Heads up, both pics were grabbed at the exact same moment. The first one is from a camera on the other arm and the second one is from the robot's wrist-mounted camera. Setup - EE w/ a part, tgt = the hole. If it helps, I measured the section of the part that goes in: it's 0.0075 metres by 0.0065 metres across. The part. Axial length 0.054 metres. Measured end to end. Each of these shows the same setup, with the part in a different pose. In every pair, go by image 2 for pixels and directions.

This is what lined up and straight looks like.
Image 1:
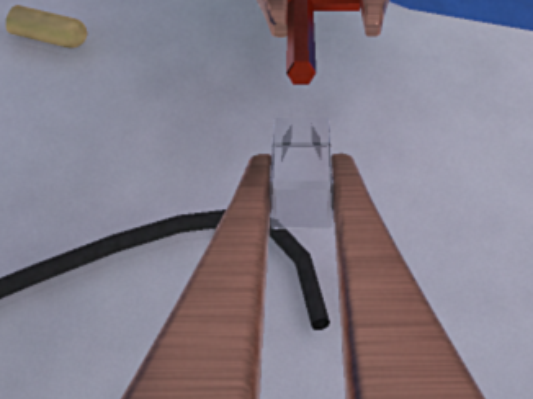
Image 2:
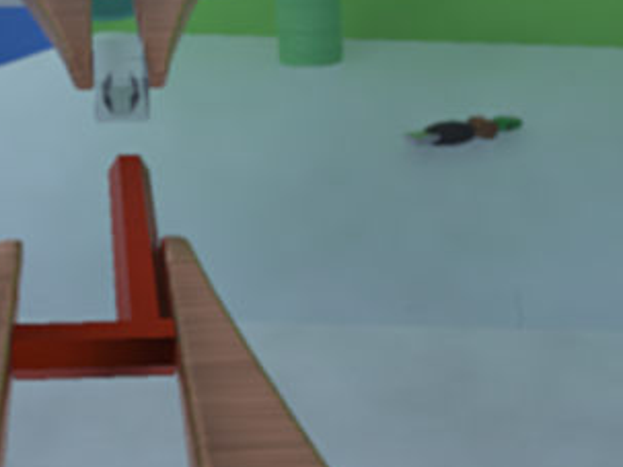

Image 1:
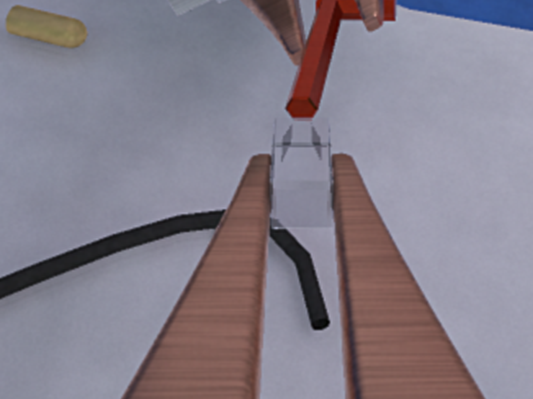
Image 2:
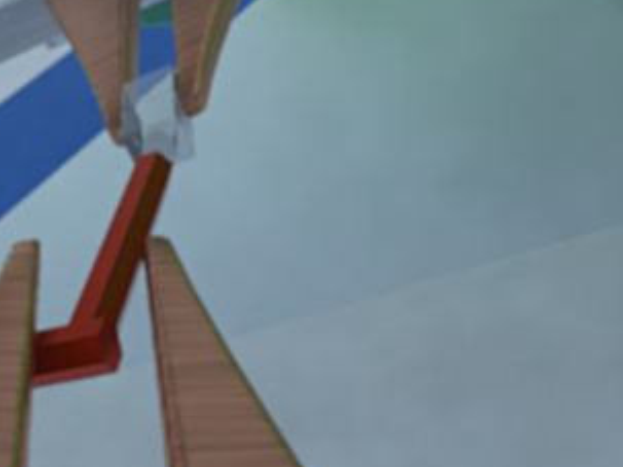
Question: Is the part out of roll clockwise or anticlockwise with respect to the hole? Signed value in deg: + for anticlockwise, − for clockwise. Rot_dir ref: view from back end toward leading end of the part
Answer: -3
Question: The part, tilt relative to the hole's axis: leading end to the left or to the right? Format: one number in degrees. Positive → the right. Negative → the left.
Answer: 11
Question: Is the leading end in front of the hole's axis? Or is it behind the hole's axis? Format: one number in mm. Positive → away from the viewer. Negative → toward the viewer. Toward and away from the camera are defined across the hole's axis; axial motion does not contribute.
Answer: -1.3
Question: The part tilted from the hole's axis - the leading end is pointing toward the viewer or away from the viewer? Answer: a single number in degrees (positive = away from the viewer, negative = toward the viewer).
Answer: 1
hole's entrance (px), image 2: (157, 147)
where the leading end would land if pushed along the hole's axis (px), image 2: (154, 142)

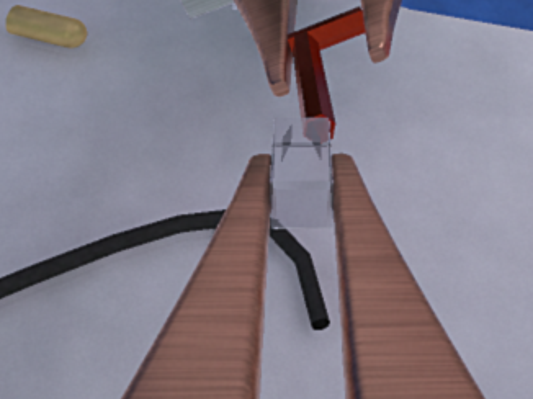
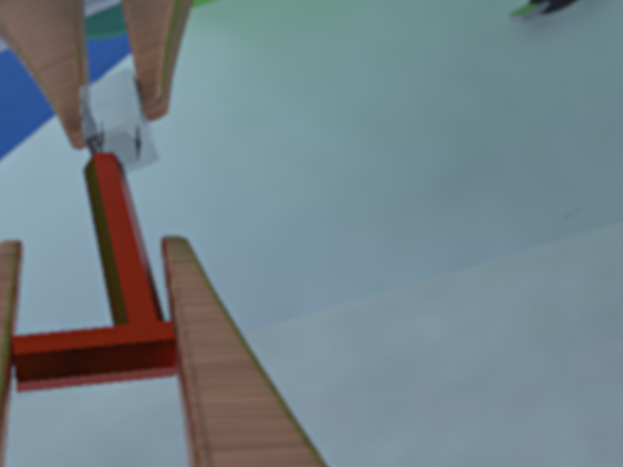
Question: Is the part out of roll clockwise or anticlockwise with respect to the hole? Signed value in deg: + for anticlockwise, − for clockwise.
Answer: -21
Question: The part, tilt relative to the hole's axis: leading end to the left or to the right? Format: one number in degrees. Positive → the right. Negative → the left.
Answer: -4
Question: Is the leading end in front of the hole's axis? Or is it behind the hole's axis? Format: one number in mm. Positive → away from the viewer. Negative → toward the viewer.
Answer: 1.2
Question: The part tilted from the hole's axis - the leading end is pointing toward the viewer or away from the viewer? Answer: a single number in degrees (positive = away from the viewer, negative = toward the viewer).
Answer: -1
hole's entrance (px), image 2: (121, 150)
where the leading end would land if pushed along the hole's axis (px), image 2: (102, 158)

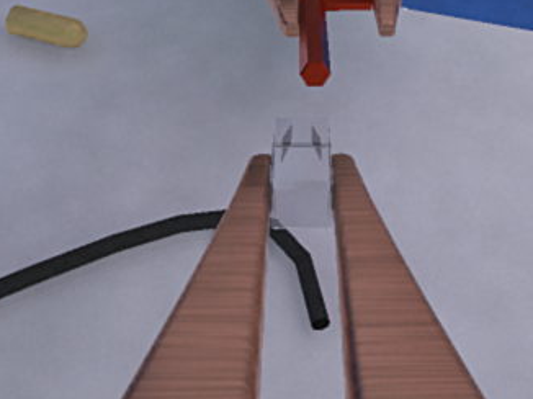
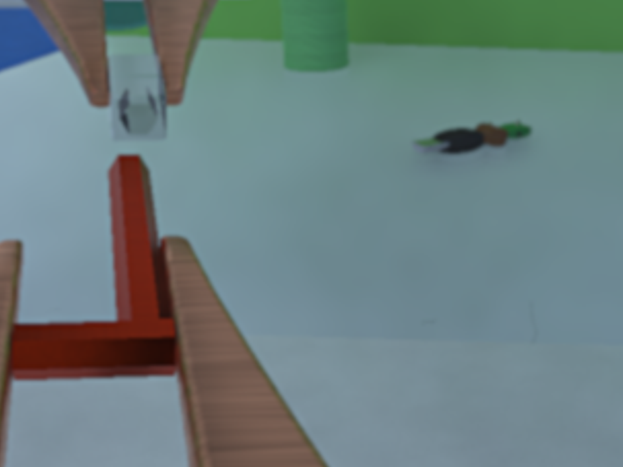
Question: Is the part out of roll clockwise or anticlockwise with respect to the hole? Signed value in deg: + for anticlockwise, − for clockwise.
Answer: 0
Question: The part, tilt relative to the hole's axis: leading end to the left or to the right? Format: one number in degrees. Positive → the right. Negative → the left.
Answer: 0
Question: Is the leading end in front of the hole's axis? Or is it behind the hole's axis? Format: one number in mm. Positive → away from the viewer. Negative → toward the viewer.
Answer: -2.4
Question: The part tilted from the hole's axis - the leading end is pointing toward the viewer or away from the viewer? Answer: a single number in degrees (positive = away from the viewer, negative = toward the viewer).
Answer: 0
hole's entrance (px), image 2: (139, 119)
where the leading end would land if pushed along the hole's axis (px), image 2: (122, 110)
